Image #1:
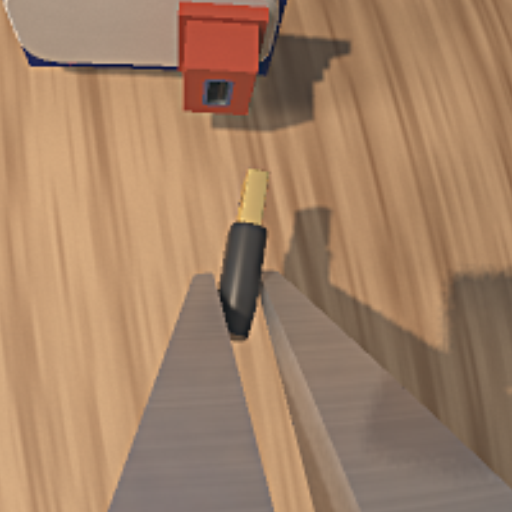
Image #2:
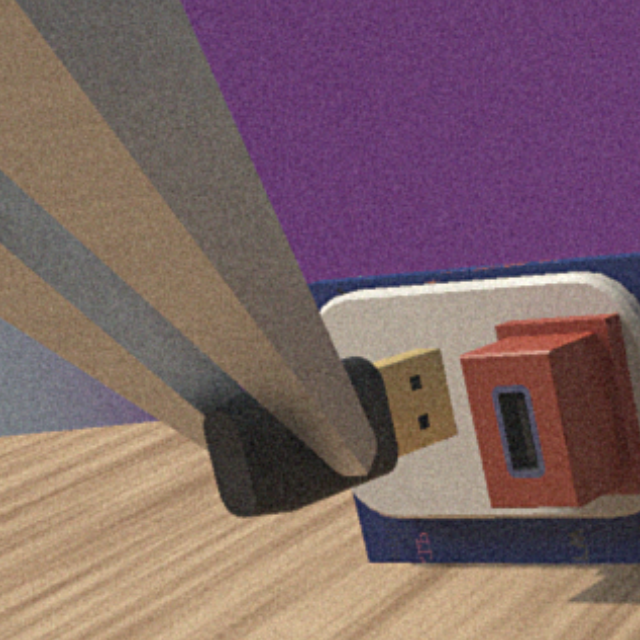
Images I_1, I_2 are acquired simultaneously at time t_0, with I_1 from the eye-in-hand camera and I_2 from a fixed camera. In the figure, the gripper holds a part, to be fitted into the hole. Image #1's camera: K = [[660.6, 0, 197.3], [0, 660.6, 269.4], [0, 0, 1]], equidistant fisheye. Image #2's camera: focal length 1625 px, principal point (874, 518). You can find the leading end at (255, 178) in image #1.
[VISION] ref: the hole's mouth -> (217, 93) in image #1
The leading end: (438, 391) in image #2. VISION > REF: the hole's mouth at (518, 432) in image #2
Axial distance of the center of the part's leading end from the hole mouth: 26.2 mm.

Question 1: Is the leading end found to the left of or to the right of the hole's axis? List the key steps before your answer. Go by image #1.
Leading end at (255, 178), hole at (217, 93)
Gap along the axis ≈ 26.2 mm
Pushed straight in, it lands at (257, 71)
Its miss has a component of 39.5 px to the right
Scale that way ≈ 4.23 px/mm
Offset = 39.5 / 4.23 = 9.3 mm
Answer: Right
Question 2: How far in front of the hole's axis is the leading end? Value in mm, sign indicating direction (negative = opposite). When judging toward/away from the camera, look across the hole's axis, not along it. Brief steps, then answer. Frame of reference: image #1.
Image #1: leading end at (255, 178), hole at (217, 93)
Image #2: leading end at (438, 391), hole at (518, 432)
Let g be the gap along the axis, d the offset away from image #1's camera, and s the offset to the right in image #1
s ≈ 9.3 mm
In image #1 it looks 17.9 mm out along the axis: 0.89 g + 0.45 d - 0.01 s = 17.9
In image #2 it looks -9.4 mm across the axis (down is positive): 0.97 d + 0.24 s = -9.4
Solving: g = 26.3 mm, d = -12.0 mm
Answer: +12.0
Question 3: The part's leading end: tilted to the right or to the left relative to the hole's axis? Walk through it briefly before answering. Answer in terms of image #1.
Leading end at (255, 178)
30 mm back along its center line: (233, 316)
If it were straight, that would be at (250, 317)
The difference has a component of 17.2 px to the left
At about 4.89 px/mm, that's 17.2 / 4.89 = 3.5 mm
Its tail end leans asin(3.5 / 30) = 7° that way, so its leading end points to the right
Answer: Right
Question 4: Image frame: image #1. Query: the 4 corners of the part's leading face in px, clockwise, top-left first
(248, 167), (269, 171), (261, 189), (242, 185)
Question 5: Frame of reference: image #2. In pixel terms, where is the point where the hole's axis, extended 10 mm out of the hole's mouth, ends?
(479, 450)
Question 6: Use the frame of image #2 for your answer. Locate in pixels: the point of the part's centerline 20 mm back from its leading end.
(324, 431)
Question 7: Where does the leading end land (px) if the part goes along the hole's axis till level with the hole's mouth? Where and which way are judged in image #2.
(548, 348)
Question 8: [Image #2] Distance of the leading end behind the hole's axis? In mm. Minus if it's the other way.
-11.7
